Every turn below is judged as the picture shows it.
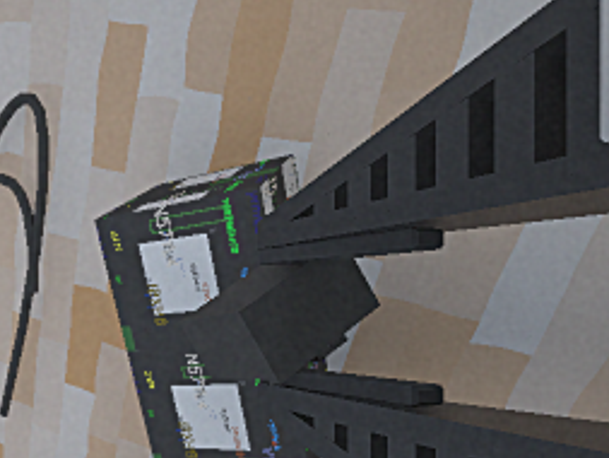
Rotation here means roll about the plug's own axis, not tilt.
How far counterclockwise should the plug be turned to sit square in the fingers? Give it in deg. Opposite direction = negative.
-30
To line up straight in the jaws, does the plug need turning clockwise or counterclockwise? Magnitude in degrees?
30° clockwise
